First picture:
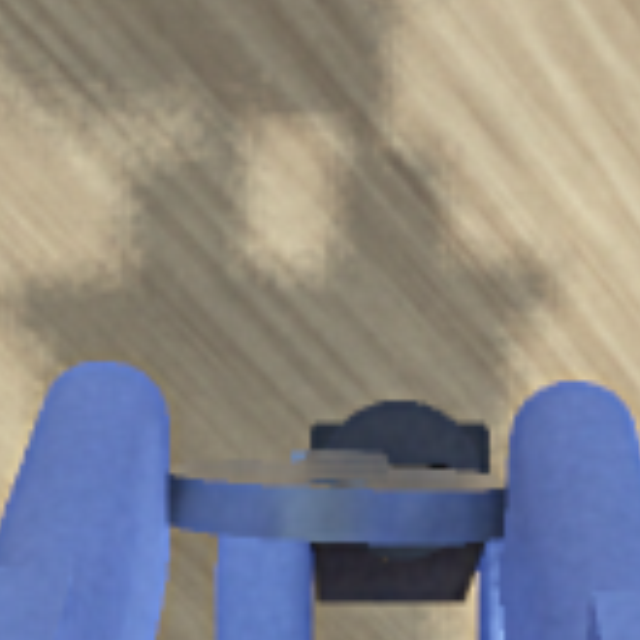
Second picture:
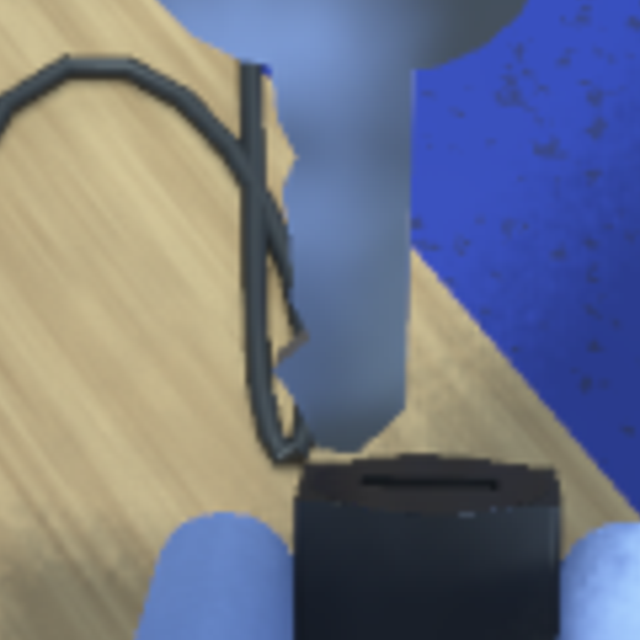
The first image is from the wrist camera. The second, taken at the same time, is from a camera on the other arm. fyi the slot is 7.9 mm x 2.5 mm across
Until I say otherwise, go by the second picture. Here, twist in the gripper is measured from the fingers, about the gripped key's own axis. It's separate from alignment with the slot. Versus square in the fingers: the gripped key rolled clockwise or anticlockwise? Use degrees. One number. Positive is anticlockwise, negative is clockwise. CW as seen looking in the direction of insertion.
0
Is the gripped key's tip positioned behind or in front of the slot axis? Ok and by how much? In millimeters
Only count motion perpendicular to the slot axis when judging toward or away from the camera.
Behind, 1 mm
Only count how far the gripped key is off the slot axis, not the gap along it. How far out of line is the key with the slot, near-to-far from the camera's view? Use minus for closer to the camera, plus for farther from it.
+1 mm
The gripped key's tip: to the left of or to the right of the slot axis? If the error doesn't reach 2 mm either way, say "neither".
Left
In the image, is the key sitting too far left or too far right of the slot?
Left
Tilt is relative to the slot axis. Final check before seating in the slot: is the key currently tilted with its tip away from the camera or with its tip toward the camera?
It is tilted with its tip 18° away from the camera.
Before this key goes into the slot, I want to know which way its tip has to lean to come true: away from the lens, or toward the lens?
Toward the lens
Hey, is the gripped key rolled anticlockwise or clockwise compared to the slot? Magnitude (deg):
Clockwise, 2°
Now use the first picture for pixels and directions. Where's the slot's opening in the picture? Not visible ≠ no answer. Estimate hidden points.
[400, 478]
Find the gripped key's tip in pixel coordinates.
[338, 462]
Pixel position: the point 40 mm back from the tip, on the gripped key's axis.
[336, 507]
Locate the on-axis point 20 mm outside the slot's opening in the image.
[408, 413]
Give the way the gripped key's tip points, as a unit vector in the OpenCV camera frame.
[-0.03, 0.03, 1.00]
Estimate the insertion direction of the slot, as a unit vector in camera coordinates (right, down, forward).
[-0.03, 0.34, 0.94]
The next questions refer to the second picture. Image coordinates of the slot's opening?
[429, 483]
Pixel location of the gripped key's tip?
[340, 442]
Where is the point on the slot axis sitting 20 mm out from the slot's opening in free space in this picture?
[438, 135]
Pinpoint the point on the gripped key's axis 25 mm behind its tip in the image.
[340, 32]
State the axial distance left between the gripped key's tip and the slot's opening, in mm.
2 mm
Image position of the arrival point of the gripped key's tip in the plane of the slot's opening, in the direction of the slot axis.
[340, 477]
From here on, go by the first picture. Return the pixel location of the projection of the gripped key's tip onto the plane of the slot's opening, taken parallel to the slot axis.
[338, 468]
